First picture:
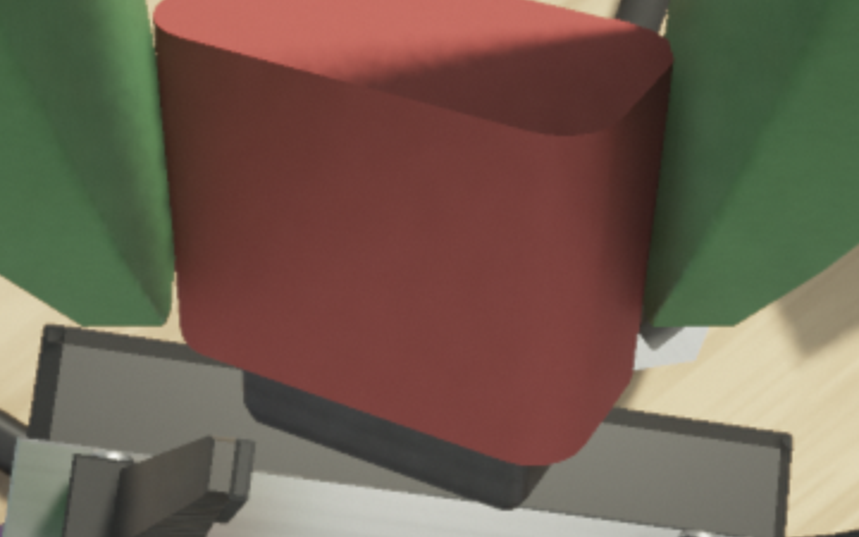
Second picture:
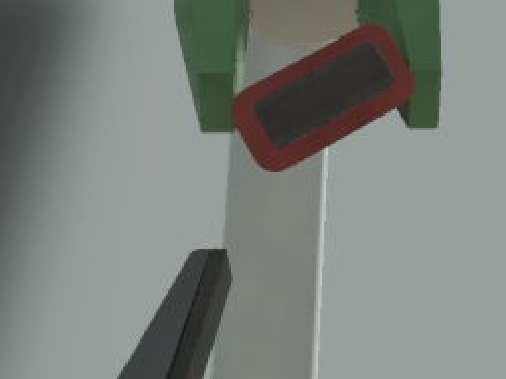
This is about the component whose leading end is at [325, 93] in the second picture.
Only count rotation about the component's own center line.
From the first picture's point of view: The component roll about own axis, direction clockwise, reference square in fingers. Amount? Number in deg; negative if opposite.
+28
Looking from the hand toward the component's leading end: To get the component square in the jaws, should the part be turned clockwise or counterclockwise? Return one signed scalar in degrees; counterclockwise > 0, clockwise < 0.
+28
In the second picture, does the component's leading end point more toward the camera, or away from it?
Toward
